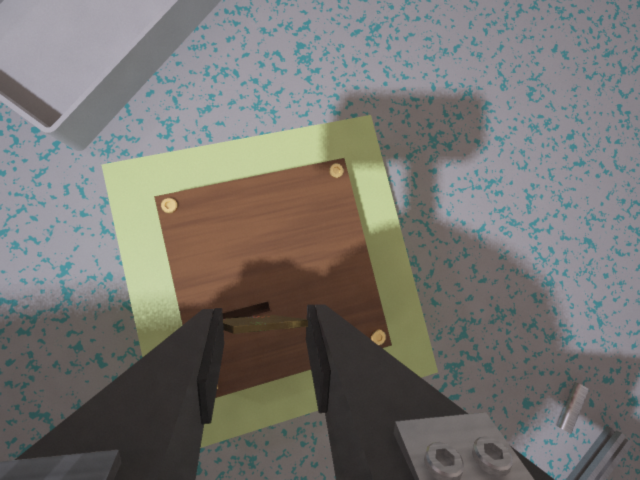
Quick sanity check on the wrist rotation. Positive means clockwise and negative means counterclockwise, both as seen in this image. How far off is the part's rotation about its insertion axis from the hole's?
13°
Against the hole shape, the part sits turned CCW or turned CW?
CW
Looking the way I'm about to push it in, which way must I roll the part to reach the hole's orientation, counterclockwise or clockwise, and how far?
Counterclockwise, 13°.
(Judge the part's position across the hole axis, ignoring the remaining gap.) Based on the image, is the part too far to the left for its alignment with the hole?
No
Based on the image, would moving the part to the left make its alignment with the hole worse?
No
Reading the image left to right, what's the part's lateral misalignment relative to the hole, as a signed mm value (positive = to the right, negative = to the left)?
+3.4 mm
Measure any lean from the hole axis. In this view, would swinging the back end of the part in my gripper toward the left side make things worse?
No
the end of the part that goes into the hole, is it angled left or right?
left
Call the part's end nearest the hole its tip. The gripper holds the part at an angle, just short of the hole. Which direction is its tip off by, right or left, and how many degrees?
Left, 21 degrees
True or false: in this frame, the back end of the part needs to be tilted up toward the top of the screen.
False
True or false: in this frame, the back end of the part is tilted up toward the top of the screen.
True
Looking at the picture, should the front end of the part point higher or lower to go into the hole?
higher
